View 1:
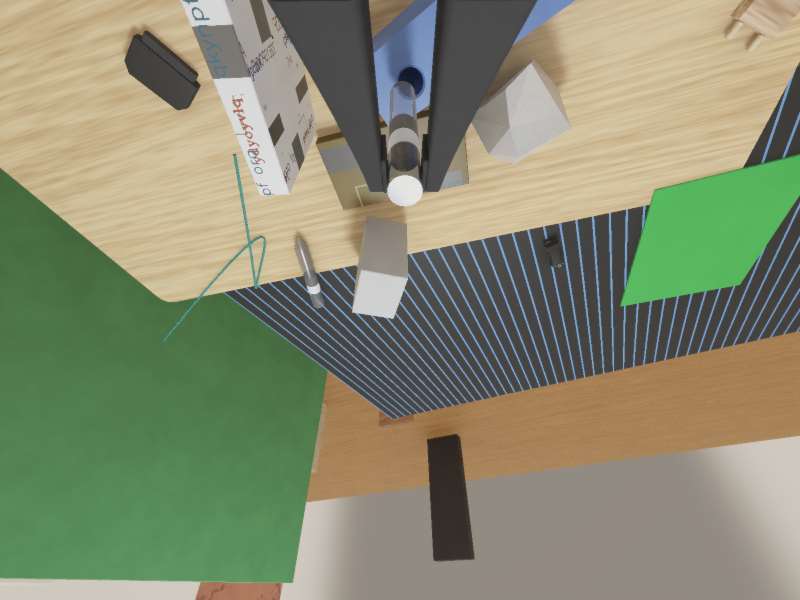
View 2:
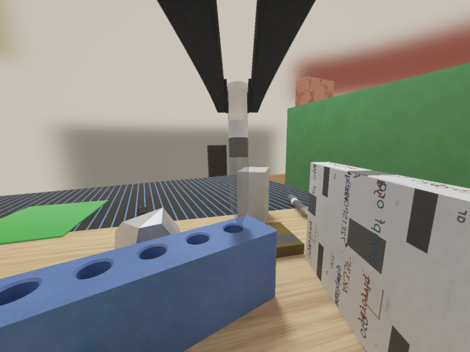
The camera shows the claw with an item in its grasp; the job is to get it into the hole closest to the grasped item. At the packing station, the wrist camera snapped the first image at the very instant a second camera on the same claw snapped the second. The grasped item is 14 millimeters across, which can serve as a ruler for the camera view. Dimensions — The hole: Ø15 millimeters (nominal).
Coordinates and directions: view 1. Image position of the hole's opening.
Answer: x=410, y=83
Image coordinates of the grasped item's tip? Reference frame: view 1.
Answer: x=402, y=85
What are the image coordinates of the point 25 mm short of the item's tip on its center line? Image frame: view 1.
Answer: x=402, y=105
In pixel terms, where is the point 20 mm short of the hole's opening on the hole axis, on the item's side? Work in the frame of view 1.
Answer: x=411, y=94
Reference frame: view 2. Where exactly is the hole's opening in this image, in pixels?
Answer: x=233, y=227
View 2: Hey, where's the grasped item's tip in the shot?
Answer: x=239, y=224
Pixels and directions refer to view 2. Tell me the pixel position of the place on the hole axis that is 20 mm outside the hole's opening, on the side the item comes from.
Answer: x=233, y=202
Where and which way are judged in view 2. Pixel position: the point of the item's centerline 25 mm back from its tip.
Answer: x=239, y=191
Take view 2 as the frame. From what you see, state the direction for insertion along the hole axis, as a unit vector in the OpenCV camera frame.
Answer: [0.01, 0.98, 0.19]
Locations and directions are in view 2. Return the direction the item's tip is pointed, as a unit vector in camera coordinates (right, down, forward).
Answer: [0.02, 0.99, 0.10]
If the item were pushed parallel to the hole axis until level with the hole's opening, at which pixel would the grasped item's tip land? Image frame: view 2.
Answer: x=239, y=227
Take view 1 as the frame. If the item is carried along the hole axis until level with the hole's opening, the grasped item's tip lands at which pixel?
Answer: x=402, y=84
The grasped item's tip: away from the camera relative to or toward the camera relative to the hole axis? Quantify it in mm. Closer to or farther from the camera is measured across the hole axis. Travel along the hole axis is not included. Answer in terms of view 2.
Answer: Away, 1 mm
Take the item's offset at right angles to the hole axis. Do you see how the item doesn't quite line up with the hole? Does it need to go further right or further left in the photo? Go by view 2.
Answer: It needs to go further left.
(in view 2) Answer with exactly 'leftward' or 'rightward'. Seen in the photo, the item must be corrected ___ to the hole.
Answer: leftward
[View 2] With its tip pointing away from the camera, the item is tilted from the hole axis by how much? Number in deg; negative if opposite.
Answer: -5
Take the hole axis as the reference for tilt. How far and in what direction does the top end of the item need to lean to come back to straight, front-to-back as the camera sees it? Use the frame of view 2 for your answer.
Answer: 5° toward the camera
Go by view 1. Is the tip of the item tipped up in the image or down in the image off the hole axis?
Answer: Up
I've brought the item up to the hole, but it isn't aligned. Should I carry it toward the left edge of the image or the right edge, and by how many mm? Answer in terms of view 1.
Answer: The right edge, 5 mm
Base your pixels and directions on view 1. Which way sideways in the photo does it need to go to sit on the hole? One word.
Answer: right
